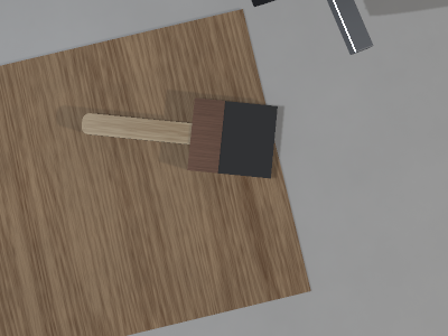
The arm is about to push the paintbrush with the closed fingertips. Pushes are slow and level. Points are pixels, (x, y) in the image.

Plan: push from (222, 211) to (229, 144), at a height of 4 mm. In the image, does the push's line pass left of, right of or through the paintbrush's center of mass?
Right of it

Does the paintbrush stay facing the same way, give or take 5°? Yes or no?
No
